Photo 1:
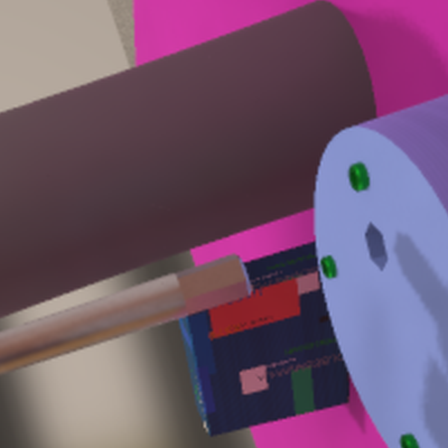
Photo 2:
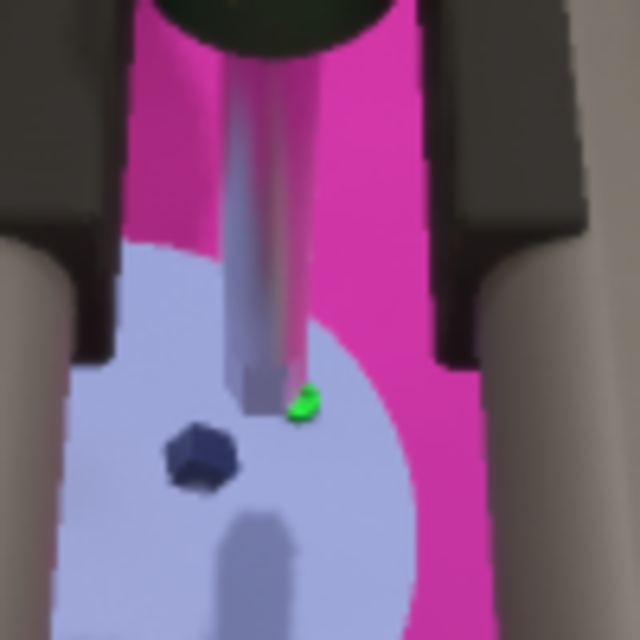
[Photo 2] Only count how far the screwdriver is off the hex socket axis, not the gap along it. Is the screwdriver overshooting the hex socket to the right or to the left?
right
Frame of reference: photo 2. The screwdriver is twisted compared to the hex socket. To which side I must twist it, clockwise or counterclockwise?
Clockwise
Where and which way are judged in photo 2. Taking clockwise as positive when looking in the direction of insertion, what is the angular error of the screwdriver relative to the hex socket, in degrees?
-18°
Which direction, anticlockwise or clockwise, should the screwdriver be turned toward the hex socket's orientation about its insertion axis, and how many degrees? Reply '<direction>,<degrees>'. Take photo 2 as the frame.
clockwise,18
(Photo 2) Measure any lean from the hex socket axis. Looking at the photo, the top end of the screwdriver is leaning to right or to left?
left
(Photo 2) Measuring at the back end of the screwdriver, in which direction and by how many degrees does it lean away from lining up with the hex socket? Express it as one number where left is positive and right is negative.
+4°
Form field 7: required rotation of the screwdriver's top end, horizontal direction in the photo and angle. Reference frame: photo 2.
Right, 4°
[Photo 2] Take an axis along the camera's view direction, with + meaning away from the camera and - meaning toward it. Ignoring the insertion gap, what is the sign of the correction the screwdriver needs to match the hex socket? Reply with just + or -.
+
